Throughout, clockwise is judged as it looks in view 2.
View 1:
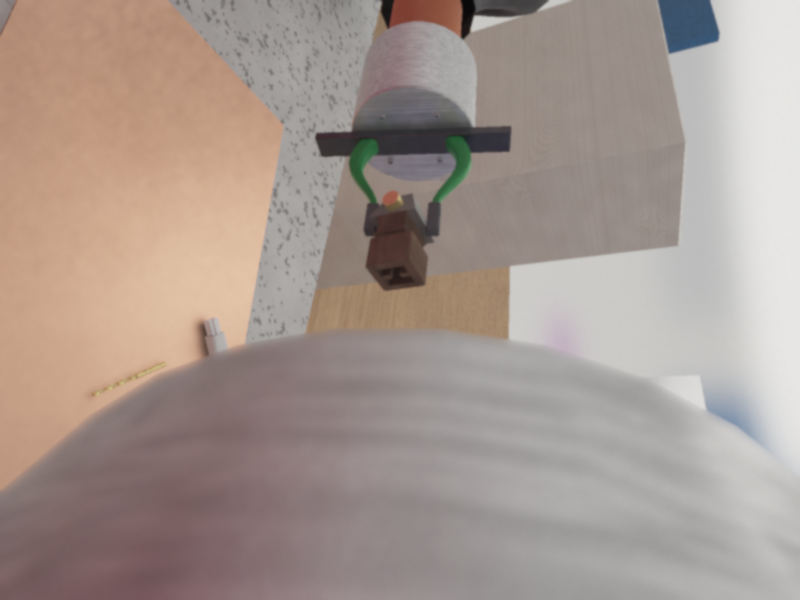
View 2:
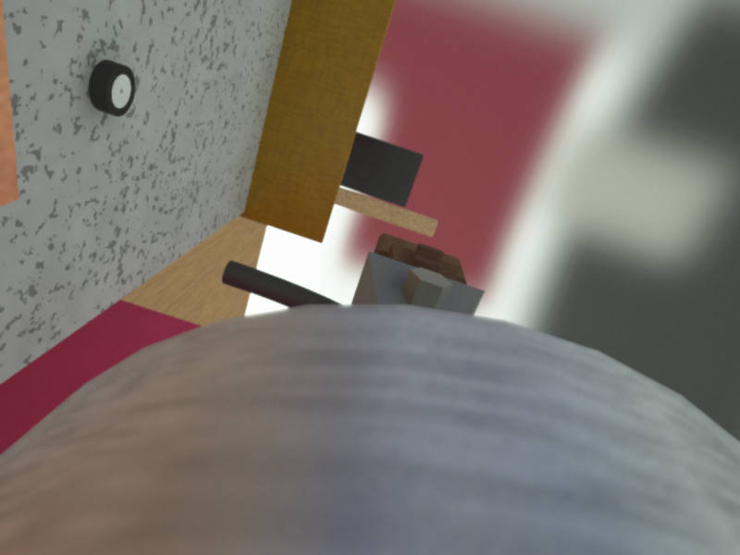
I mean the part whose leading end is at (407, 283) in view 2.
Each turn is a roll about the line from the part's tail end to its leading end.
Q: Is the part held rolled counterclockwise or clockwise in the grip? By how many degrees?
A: 16° clockwise

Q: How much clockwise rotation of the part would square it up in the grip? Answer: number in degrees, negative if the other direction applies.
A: -16
